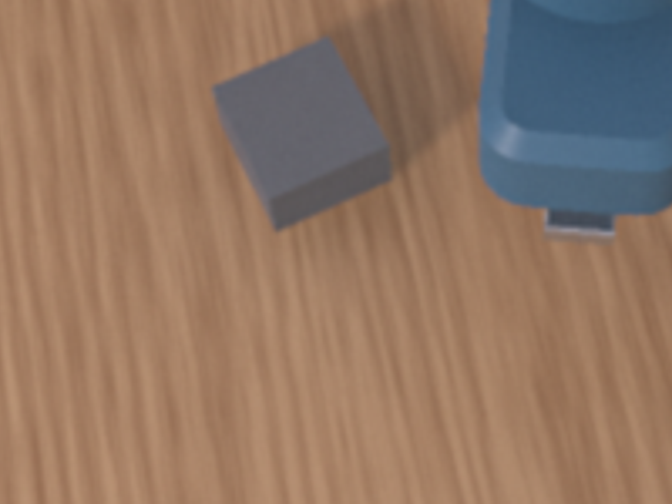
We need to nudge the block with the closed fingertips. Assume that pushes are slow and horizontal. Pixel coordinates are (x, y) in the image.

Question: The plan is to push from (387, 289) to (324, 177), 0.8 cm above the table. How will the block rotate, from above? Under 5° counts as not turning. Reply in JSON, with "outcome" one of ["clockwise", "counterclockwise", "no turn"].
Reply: {"outcome": "no turn"}
